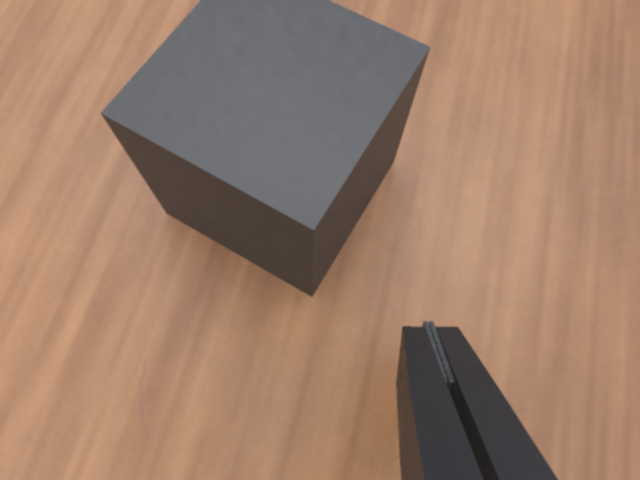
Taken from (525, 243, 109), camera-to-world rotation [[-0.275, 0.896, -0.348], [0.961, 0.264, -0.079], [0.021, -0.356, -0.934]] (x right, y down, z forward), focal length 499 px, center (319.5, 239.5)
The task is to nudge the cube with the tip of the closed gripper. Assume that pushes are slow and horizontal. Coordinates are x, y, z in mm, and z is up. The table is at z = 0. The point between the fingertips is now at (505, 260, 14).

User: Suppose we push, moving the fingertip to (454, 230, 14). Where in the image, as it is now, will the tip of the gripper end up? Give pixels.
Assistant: (342, 96)

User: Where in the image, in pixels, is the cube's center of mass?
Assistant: (278, 142)

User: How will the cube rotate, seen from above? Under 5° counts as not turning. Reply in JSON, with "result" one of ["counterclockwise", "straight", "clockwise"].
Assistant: {"result": "counterclockwise"}

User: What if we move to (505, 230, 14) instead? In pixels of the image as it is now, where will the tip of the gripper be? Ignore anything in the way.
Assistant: (274, 306)

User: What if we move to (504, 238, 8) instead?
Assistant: (316, 320)

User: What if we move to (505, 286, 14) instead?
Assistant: (560, 388)
